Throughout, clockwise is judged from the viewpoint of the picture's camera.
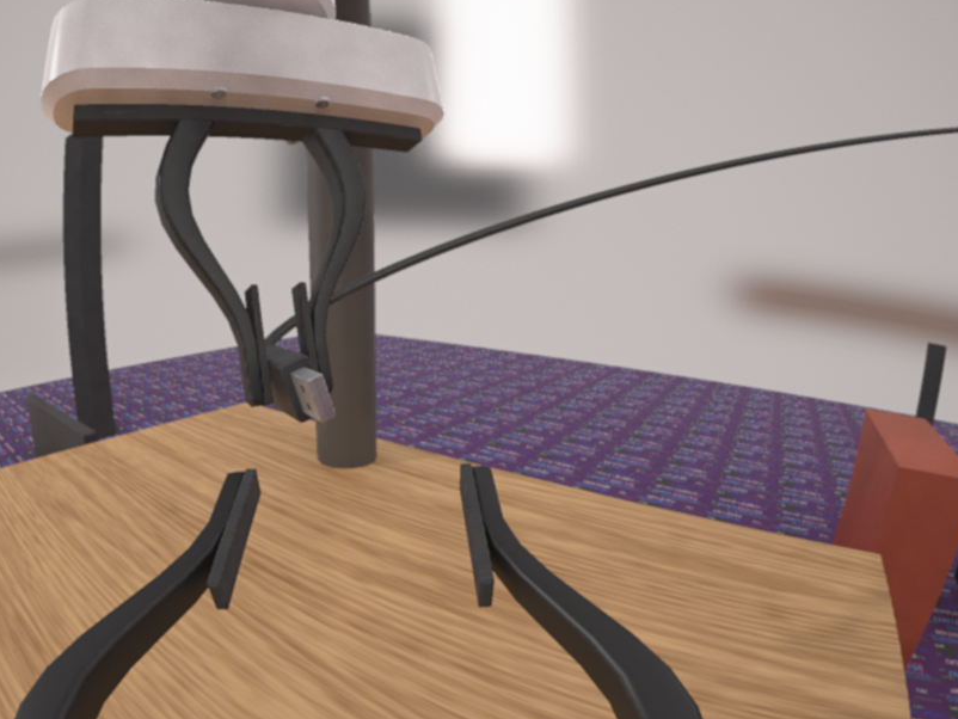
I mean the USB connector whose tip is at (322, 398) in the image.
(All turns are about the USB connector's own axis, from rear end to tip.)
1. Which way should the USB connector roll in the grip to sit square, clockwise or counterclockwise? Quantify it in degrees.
17 degrees clockwise
